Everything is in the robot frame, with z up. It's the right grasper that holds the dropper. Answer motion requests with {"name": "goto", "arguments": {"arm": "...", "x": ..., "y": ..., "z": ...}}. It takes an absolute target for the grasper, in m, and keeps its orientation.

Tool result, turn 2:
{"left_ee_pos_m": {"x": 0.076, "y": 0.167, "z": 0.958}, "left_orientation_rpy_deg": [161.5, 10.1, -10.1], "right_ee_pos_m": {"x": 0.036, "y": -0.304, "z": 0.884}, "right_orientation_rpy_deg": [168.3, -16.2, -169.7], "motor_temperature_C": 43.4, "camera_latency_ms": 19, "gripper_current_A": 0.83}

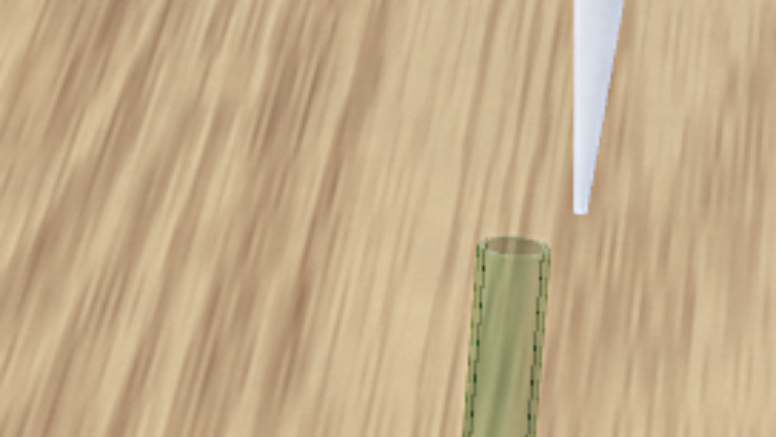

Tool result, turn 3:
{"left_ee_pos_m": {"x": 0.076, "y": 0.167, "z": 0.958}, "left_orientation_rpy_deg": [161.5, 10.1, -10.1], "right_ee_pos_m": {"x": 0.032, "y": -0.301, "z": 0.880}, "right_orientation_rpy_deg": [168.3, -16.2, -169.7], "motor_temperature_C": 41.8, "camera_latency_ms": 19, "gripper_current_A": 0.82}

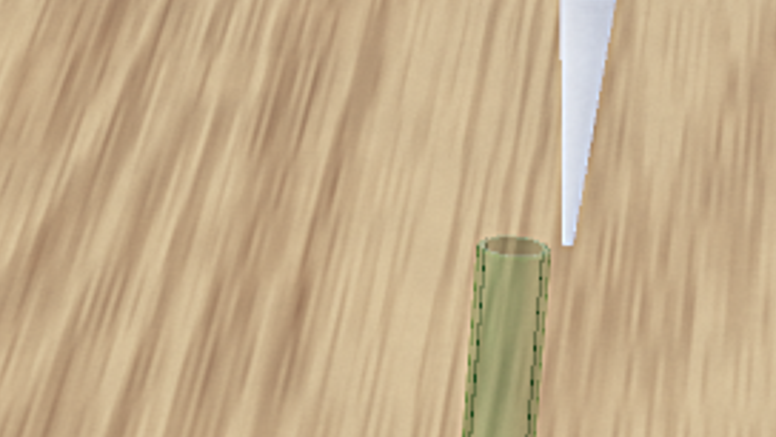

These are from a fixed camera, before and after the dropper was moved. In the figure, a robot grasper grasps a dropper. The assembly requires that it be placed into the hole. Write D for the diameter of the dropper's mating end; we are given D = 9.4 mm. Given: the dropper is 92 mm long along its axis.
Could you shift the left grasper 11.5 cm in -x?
{"name": "goto", "arguments": {"arm": "left", "x": -0.039, "y": 0.167, "z": 0.958}}
